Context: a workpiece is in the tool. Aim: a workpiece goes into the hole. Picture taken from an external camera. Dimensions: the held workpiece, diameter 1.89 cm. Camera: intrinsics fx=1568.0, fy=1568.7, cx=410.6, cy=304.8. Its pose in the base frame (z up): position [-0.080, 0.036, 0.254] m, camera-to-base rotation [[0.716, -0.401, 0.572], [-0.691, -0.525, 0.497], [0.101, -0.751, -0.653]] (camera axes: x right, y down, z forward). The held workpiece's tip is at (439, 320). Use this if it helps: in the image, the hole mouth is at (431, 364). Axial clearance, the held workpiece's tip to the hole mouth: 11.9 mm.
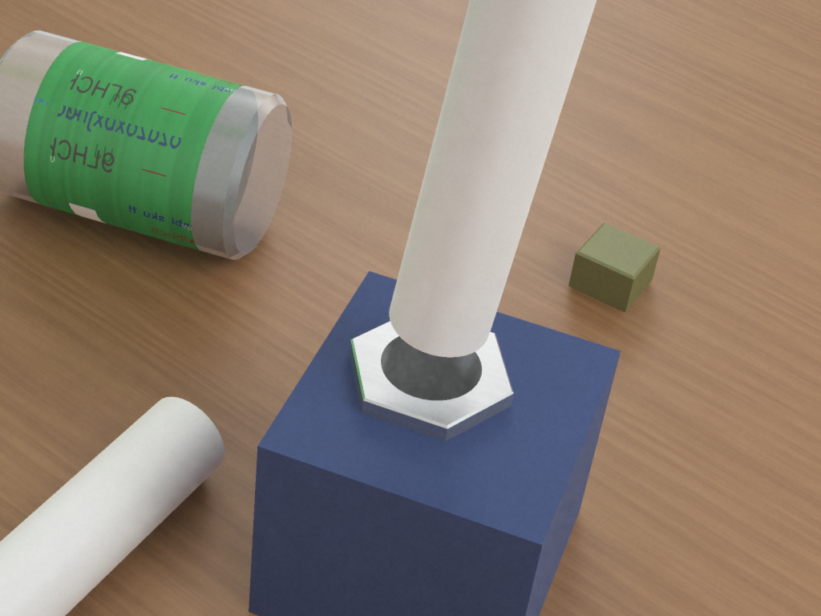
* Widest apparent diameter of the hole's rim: 102 px
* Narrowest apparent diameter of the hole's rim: 69 px
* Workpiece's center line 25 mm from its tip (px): (469, 216)
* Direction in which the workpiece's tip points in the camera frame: [-0.20, 0.73, 0.65]
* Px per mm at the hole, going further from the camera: 3.6
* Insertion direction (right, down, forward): [-0.10, 0.75, 0.65]
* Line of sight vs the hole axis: 47 degrees
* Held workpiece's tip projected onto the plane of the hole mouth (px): (432, 367)
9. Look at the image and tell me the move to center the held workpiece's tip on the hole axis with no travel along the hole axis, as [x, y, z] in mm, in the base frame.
[0.4, 0.7, 0.0]
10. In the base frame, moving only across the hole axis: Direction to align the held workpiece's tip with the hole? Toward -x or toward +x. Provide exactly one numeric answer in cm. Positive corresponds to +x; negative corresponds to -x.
0.0
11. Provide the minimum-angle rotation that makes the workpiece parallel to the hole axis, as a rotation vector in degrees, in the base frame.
[-4, -3, 0]
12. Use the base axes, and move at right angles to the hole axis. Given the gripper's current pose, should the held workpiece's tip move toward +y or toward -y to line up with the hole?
+y
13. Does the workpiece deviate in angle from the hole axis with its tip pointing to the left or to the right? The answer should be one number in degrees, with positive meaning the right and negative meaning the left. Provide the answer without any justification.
-6
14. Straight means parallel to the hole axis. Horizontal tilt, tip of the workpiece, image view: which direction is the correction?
Right
